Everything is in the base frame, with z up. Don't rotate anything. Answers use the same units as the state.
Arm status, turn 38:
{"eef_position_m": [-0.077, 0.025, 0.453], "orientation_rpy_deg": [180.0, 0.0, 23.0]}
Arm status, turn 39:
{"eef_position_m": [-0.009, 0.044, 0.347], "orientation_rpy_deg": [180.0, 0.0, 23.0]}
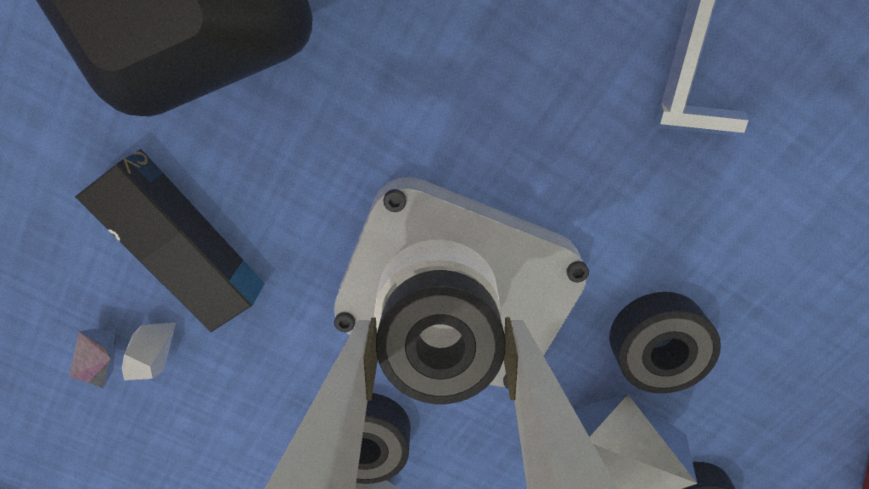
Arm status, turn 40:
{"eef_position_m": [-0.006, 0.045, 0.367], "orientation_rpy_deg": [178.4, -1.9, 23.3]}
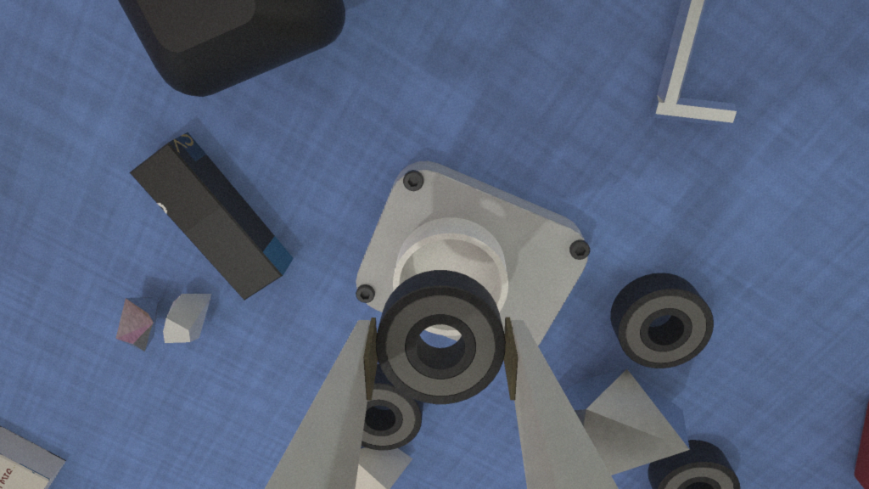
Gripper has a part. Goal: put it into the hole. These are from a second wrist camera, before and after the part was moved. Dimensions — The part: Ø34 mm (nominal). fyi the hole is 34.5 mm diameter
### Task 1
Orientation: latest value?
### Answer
[178.4, -1.9, 23.3]
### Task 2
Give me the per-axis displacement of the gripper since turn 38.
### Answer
[0.071, 0.020, -0.086]
